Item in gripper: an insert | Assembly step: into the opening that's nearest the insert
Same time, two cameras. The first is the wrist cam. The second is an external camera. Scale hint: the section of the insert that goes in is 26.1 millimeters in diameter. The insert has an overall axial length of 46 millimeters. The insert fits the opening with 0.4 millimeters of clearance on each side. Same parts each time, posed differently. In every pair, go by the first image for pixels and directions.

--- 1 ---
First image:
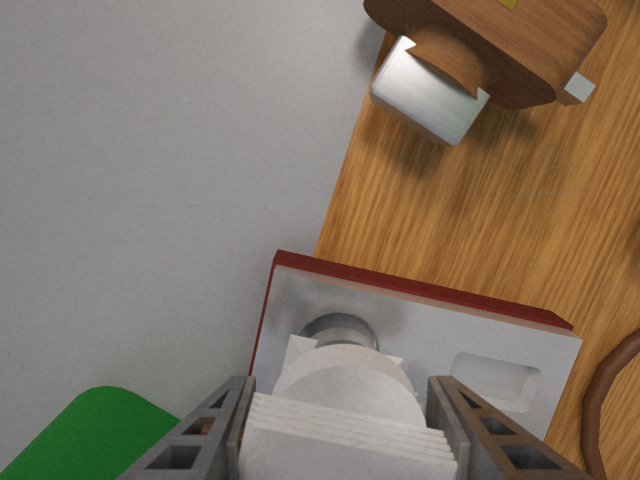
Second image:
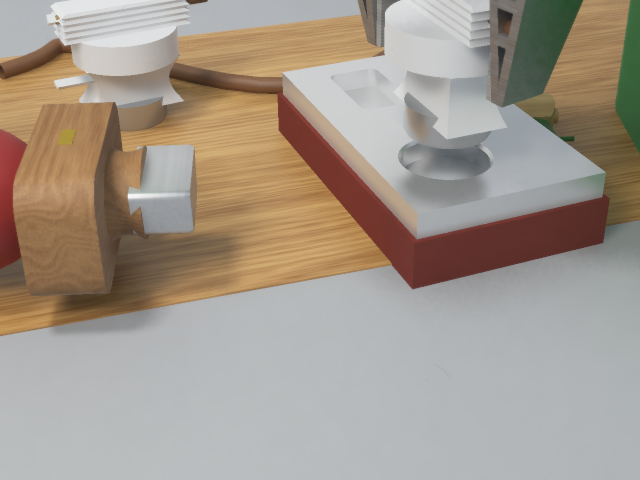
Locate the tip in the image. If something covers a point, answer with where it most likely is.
(338, 363)

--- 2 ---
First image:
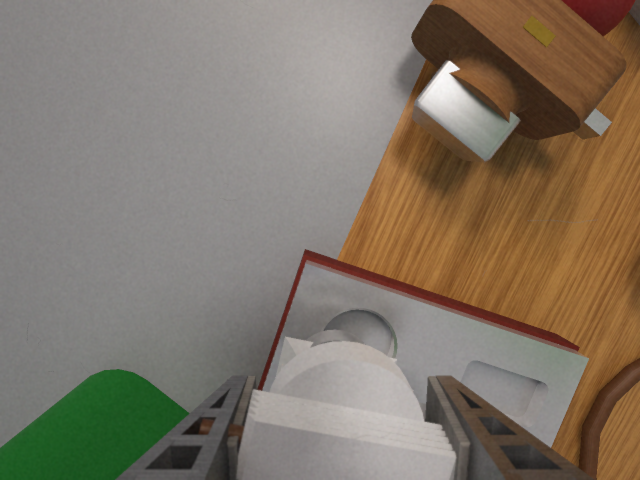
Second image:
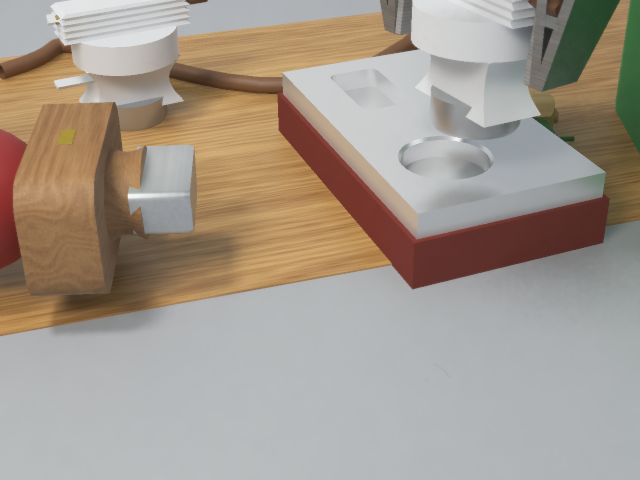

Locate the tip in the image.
(332, 366)
